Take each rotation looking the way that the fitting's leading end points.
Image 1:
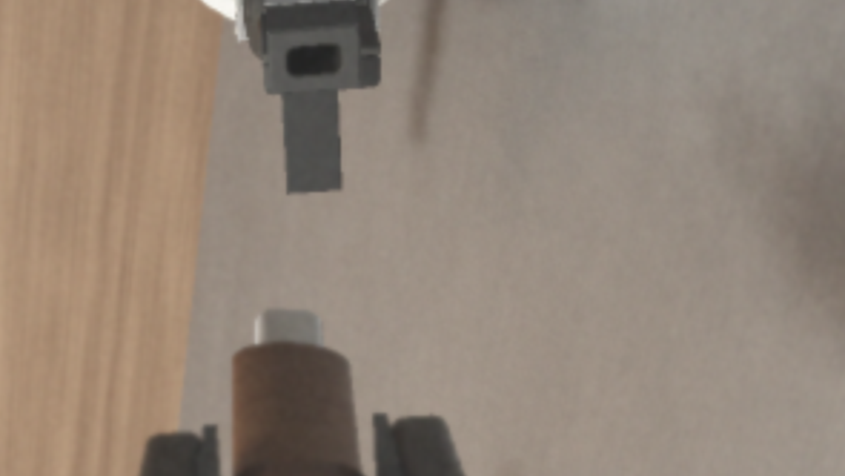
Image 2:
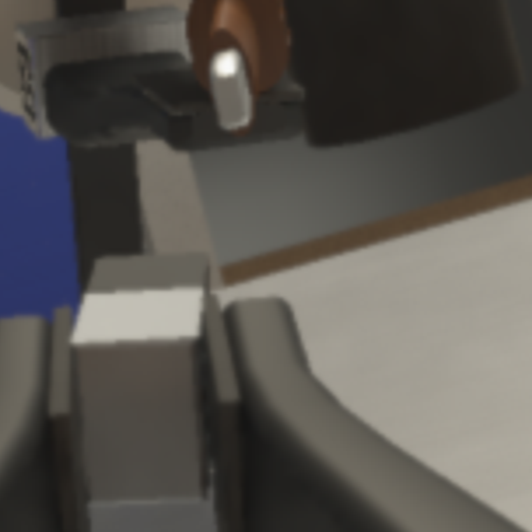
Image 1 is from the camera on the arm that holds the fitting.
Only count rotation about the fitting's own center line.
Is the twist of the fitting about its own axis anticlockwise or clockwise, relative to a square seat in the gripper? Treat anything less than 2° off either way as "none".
clockwise
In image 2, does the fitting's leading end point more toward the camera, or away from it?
toward
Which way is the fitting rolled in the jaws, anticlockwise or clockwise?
clockwise
